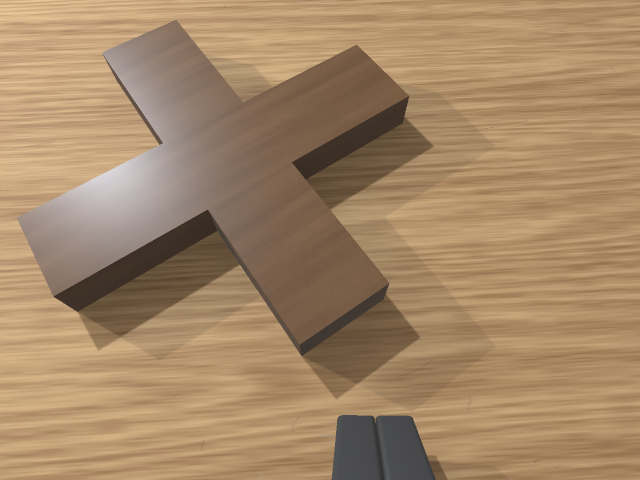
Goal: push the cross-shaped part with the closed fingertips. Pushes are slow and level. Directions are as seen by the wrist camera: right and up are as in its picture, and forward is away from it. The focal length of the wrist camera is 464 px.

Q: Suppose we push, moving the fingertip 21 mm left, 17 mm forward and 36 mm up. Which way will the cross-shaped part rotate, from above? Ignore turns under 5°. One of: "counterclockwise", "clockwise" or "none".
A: none

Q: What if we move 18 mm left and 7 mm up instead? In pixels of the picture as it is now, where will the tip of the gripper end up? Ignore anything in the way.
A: (301, 408)

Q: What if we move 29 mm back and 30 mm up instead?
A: (392, 345)
